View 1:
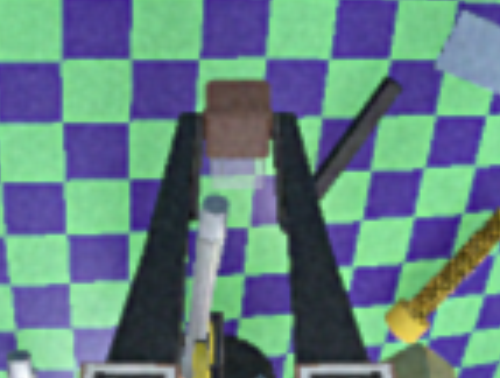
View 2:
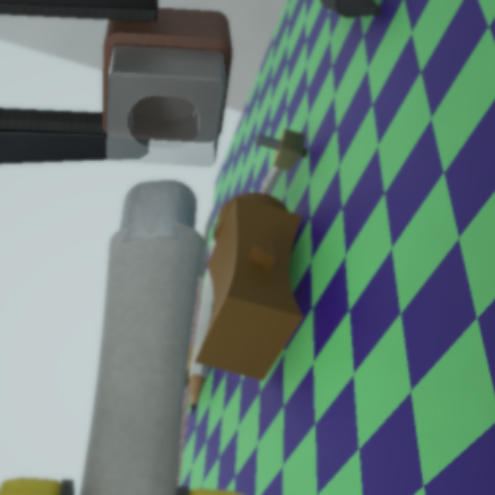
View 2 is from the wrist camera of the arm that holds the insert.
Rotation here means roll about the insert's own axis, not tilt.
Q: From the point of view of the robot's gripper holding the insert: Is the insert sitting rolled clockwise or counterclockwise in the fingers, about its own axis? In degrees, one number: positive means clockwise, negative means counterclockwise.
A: -12
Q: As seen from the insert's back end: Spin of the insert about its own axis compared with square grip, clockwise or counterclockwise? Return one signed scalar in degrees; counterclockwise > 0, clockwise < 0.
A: 12
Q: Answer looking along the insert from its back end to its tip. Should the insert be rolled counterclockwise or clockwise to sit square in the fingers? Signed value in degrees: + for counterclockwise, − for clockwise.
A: -12
